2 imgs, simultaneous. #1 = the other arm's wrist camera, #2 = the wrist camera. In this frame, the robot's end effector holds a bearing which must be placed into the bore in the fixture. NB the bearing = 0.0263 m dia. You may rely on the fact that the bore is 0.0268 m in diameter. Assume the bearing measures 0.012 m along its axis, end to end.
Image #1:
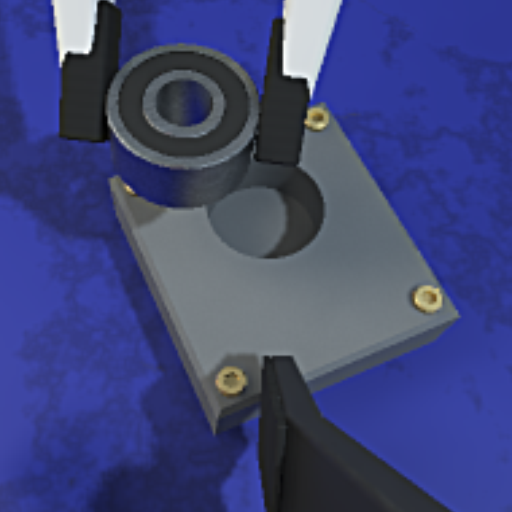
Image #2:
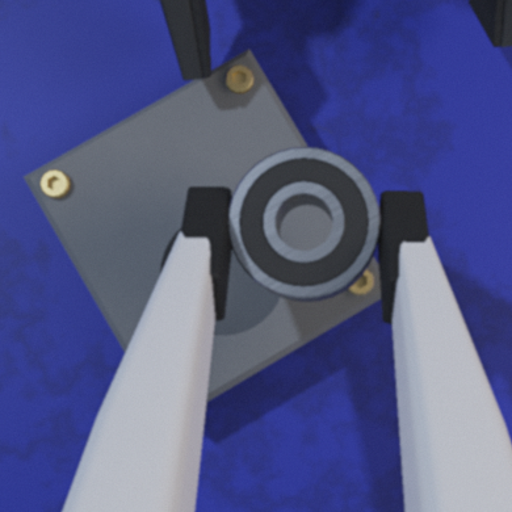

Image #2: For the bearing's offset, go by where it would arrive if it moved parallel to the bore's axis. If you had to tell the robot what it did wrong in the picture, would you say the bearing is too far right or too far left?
I'd say it's too far right.
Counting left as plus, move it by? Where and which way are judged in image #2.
17.9 mm
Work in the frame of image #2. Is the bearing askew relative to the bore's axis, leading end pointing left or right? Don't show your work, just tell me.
Right
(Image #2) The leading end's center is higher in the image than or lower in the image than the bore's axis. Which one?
Higher
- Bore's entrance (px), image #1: (265, 206)
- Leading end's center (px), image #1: (181, 148)
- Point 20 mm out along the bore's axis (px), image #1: (276, 151)
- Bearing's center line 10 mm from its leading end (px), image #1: (183, 112)
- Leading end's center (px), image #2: (307, 231)
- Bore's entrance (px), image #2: (222, 273)
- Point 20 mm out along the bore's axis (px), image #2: (213, 264)
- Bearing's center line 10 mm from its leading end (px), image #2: (304, 223)
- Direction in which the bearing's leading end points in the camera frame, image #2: [0.02, 0.07, 1.00]
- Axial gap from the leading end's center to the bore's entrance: 25.4 mm
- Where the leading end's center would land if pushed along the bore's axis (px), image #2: (306, 247)
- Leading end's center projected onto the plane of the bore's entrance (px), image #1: (183, 219)
